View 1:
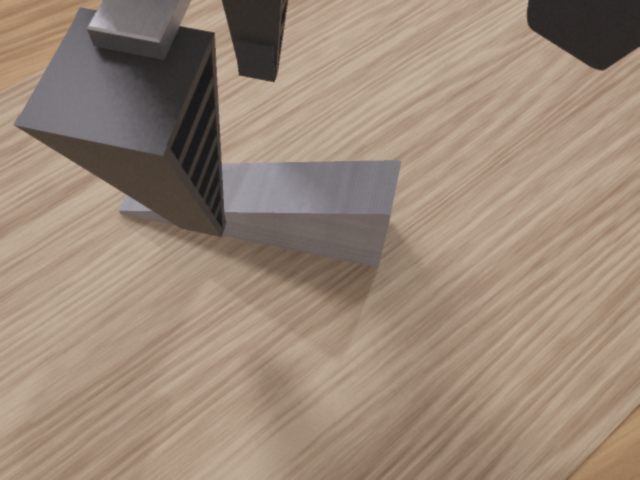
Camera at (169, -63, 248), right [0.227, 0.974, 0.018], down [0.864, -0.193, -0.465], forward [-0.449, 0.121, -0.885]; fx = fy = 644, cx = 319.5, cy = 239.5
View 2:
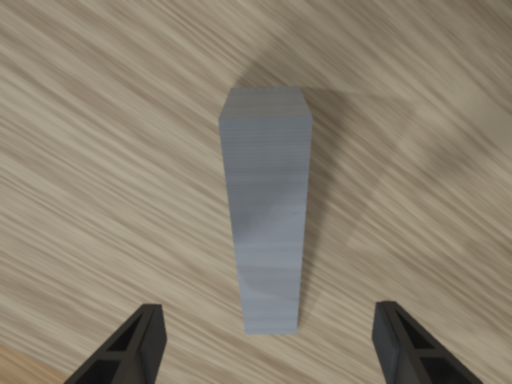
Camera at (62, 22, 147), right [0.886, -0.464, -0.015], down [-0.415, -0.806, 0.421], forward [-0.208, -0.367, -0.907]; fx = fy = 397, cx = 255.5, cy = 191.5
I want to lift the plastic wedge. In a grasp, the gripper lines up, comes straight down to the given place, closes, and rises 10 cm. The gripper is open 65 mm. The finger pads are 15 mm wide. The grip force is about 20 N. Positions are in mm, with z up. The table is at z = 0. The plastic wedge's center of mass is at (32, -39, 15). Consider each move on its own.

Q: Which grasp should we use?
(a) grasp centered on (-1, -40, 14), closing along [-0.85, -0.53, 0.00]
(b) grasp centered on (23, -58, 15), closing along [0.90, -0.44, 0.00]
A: (b)

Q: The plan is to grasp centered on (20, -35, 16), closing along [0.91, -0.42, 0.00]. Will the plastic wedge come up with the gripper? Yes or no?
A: Yes

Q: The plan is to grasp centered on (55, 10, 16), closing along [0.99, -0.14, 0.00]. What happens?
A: A finger catches its edge, and pushes it aside.

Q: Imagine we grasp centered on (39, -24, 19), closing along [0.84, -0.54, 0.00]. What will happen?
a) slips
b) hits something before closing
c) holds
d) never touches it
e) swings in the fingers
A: c

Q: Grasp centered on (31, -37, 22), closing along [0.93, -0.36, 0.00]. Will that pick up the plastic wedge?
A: Yes

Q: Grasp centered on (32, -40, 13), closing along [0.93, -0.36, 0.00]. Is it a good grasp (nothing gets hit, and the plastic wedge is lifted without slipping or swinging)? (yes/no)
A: yes

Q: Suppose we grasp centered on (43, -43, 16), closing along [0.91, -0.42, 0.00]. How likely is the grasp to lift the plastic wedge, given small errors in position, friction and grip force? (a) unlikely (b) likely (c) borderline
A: b
